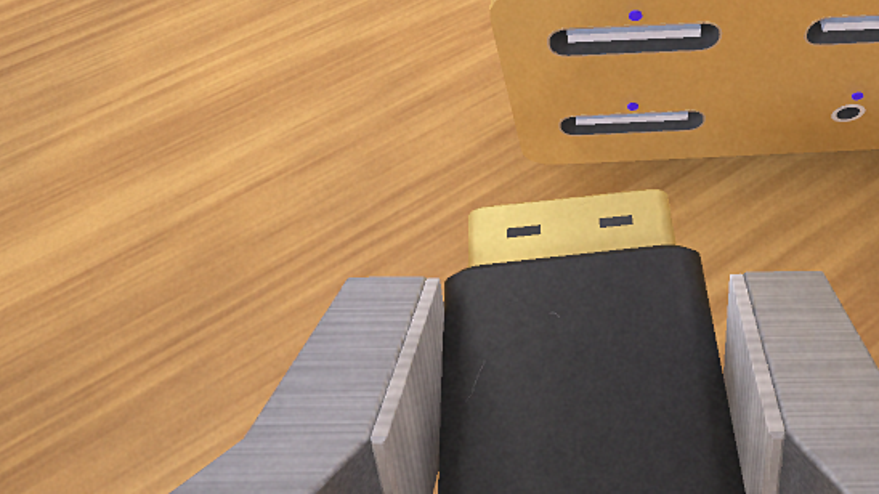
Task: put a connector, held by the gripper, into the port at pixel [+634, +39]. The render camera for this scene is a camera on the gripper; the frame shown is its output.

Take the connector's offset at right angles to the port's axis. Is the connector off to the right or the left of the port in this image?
The left
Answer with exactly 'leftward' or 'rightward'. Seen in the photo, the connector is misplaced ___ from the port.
leftward
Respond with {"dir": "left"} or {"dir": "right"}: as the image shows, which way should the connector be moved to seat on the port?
{"dir": "right"}
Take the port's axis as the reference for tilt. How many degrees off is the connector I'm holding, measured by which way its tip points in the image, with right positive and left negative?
-3.5°
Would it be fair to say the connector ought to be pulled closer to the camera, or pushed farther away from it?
pushed
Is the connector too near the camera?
Yes
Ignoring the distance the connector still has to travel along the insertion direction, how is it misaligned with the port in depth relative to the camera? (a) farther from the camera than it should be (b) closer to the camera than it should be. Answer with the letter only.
b
